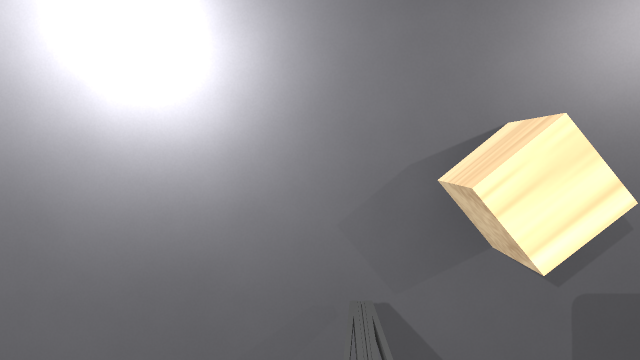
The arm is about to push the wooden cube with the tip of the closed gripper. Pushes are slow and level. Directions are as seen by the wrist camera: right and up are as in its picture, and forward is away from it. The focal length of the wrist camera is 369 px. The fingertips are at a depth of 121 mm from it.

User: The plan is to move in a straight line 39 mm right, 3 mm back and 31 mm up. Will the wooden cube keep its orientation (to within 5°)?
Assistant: Yes

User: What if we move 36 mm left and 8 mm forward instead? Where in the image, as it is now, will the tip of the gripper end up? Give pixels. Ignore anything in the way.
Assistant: [255, 298]

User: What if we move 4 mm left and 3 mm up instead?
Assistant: [347, 296]

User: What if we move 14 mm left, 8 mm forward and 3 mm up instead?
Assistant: [318, 288]

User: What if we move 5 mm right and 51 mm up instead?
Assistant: [377, 150]
